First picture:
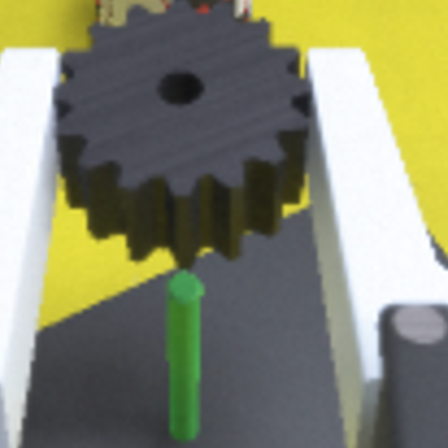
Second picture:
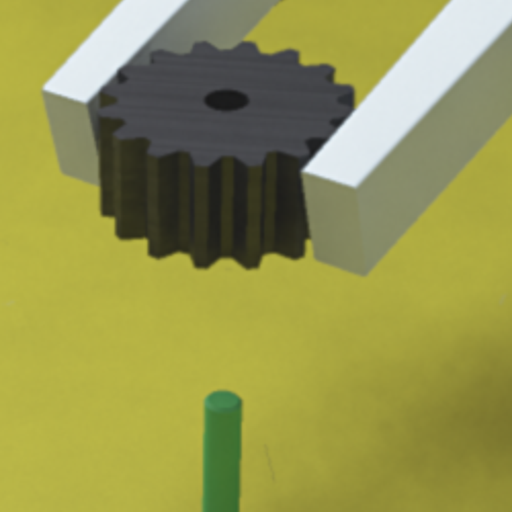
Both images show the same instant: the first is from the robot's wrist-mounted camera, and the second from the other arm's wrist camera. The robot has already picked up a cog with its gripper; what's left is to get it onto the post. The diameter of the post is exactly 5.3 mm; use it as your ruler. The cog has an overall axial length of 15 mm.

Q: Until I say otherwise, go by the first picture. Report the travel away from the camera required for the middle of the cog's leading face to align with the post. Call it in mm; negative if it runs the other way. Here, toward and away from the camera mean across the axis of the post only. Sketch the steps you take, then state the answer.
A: The first picture: lower end at [183, 163], post at [184, 286]
The second picture: lower end at [224, 200], post at [223, 398]
Let g be the gap along the axis, d the offset away from the first picture's camera, and s the offset to the right in the first picture
s ≈ -0.1 mm
In the first picture it looks 15.9 mm out along the axis: 0.48 g + 0.88 d = 15.9
In the second picture it looks 25.5 mm out along the axis: 0.83 g - 0.47 d + 0.31 s = 25.5
Solving: g = 31.3 mm, d = 1.0 mm
Final answer: -1.0
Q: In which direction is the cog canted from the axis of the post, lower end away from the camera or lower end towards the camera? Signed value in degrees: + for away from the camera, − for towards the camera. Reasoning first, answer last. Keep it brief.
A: If it were straight, the cog would be seen about 35° from end-on
It's seen about 38° from end-on
Its back end leans 38 - 35 = 3° away from the camera, so its lower end points towards the camera
Final answer: -3
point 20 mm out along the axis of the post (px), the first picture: [184, 215]
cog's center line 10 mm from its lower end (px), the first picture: [181, 114]
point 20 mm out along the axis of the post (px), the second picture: [225, 273]
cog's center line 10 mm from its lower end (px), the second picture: [225, 134]
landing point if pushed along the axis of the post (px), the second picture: [220, 401]
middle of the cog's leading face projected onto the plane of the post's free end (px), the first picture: [183, 281]
